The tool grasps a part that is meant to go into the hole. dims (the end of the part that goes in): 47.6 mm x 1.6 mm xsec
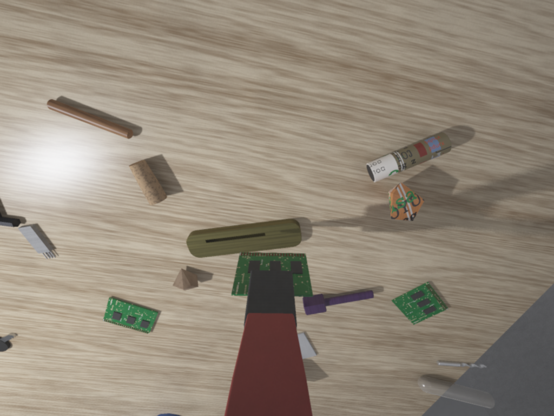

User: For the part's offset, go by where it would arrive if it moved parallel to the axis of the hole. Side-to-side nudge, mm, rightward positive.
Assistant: -30 mm
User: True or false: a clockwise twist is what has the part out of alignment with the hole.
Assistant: True
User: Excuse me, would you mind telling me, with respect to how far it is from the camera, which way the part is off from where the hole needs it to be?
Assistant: Too near the camera
